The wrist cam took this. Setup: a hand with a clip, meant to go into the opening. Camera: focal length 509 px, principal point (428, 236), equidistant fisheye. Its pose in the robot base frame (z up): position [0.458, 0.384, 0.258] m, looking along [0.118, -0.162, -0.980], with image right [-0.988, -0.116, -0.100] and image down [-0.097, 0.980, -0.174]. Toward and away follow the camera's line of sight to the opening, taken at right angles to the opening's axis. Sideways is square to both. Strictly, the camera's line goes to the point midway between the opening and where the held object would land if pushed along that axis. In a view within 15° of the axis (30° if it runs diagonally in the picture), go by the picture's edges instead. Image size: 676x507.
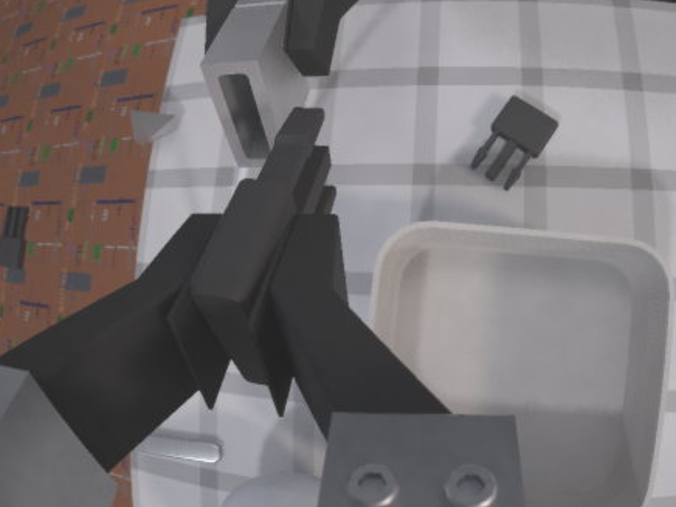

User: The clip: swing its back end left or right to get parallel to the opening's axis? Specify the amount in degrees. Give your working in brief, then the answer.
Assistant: Tip at (316, 153)
30 mm back along its center line: (271, 265)
If it were straight, that would be at (290, 277)
The difference has a component of 21.8 px left
At about 5.71 px/mm, that's 21.8 / 5.71 = 3.8 mm
Its back end leans asin(3.8 / 30) = 7° that way, so its tip points right
So: Right, 7°

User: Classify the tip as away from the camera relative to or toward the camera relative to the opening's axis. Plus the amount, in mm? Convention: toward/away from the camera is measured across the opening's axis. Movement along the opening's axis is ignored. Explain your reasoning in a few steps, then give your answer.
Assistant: Tip at (316, 153), opening at (246, 119)
Gap along the axis ≈ 11.9 mm
Pushed straight in, it lands at (325, 115)
Its miss has a component of 26.5 px toward the camera
Scale that way ≈ 3.14 px/mm
Offset = 26.5 / 3.14 = 8.4 mm
So: Toward, 8.4 mm

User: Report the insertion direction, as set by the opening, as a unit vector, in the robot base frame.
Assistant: [0.13, -0.90, -0.42]

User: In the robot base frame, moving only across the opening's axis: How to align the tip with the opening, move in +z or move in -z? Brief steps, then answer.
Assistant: Move right ≈ -17.2 mm, along [-0.88, 0.09, -0.46]
Move away from the camera ≈ 8.4 mm, along [0.45, 0.43, -0.78]
z: -17.2 × -0.46 + 8.4 × -0.78 = 1.4 mm
So: +z

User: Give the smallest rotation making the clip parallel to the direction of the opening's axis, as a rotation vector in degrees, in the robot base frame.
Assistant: [-6, -3, 4]

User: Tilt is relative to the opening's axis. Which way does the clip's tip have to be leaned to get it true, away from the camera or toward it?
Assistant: Toward

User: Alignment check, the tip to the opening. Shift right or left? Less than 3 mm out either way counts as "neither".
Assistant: Left

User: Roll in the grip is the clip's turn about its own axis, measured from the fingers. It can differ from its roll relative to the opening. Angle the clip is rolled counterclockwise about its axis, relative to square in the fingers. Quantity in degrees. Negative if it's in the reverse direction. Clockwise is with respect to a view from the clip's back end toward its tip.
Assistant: 0
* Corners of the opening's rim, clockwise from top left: (216, 75), (247, 73), (273, 158), (246, 159)
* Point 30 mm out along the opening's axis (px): (209, 222)
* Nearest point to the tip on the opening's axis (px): (232, 156)
